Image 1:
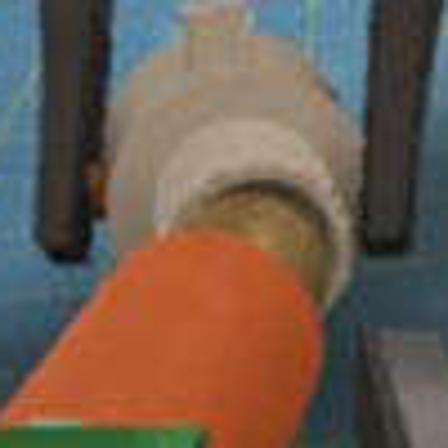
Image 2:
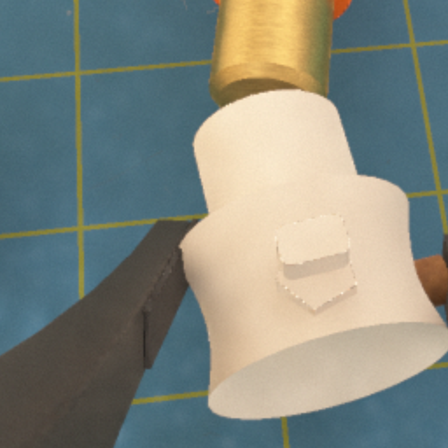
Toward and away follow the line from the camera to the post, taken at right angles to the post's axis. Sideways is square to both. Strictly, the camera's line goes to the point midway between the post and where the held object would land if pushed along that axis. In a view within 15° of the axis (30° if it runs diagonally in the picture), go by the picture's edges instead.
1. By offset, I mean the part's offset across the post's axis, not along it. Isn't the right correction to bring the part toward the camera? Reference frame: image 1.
Yes
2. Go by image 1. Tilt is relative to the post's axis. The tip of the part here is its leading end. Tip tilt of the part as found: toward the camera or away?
As found, the tip is tilted 9.2° toward the camera.
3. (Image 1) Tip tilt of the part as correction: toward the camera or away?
As correction, the tip should be tilted 9.2° away from the camera.
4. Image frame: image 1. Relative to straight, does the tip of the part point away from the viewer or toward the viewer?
toward
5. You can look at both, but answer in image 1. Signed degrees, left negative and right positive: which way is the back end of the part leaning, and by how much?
-16.1°
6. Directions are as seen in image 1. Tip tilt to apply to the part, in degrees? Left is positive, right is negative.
+16.1°
